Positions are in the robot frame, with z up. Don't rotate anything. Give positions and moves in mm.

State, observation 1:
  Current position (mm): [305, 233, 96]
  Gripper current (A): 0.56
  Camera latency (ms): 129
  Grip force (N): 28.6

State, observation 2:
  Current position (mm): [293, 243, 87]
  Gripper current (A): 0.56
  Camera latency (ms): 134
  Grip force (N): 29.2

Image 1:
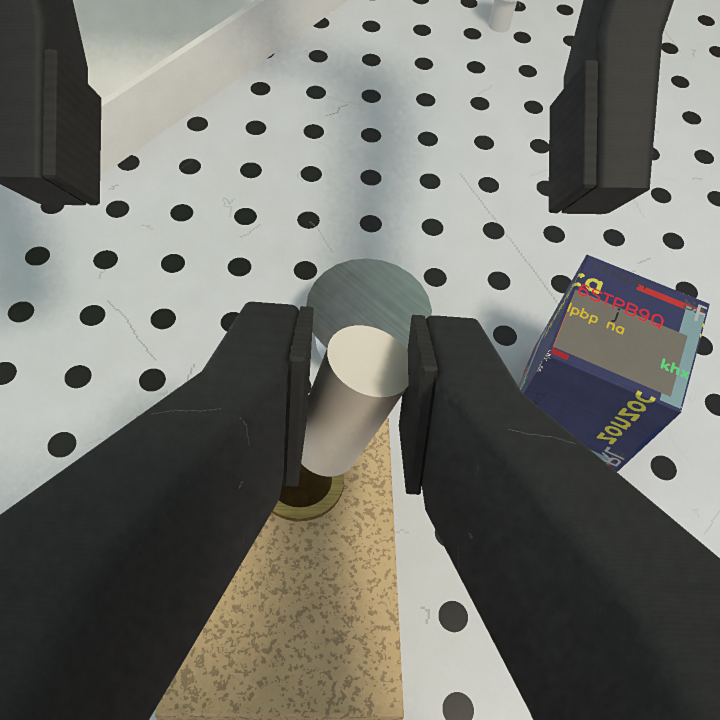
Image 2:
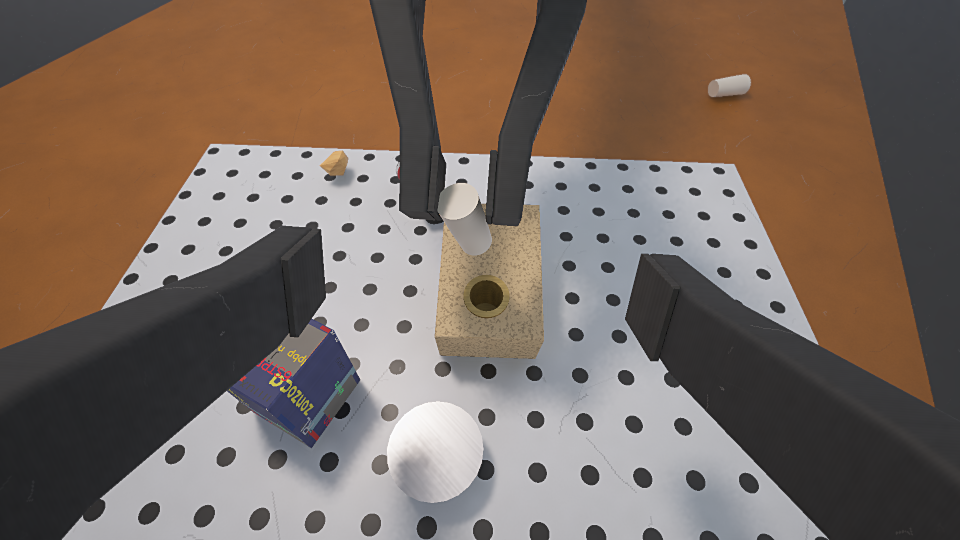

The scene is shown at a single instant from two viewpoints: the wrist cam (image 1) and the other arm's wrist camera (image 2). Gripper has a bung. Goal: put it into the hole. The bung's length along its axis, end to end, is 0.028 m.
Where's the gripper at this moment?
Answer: [293, 243, 87]

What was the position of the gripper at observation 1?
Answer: [305, 233, 96]

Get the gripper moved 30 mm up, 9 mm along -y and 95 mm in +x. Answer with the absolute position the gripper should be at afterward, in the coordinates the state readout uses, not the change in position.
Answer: [388, 234, 117]
